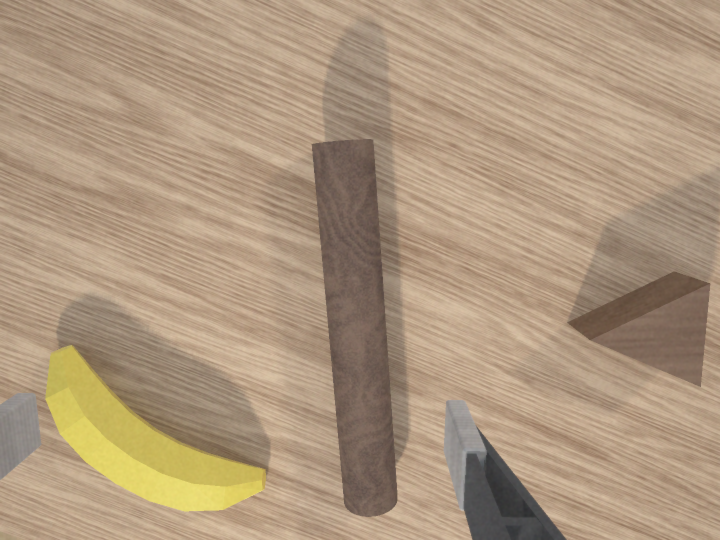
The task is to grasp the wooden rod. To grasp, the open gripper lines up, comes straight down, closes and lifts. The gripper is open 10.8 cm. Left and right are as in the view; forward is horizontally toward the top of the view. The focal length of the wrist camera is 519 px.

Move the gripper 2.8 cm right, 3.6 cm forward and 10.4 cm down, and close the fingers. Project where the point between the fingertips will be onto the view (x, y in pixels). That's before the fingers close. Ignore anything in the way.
(354, 236)

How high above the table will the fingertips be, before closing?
2.7 cm

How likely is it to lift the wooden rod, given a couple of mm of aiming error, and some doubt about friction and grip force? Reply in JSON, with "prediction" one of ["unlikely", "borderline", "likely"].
{"prediction": "unlikely"}

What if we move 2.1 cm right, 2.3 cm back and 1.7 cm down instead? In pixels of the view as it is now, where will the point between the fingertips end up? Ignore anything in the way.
(325, 465)

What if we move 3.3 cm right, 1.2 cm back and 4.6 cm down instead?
(363, 393)

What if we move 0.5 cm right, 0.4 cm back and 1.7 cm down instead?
(272, 408)

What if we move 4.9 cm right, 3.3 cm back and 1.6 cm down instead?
(416, 498)
